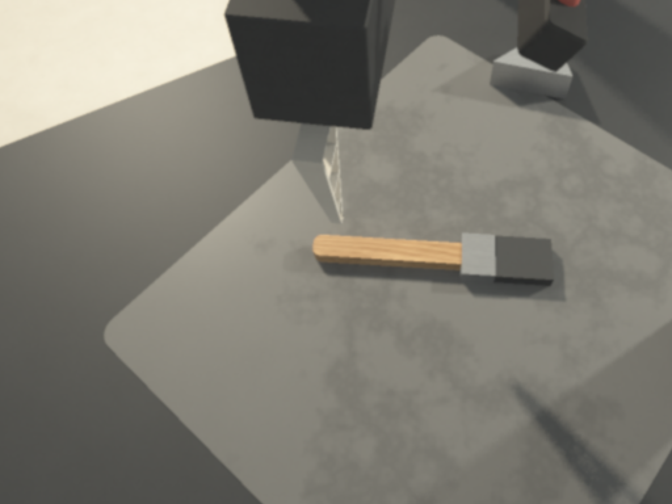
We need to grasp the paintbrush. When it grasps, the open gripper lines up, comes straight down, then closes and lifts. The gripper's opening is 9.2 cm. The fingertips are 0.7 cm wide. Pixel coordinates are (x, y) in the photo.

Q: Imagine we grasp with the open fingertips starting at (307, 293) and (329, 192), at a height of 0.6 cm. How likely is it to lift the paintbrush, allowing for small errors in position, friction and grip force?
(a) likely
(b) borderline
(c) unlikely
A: b
